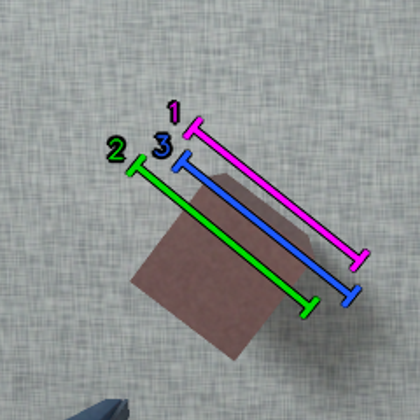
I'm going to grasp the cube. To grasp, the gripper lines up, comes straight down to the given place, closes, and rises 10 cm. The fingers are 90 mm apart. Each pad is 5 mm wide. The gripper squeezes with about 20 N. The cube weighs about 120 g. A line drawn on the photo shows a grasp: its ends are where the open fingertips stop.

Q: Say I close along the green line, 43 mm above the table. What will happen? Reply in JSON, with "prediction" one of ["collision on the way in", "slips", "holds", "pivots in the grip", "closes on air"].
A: {"prediction": "holds"}
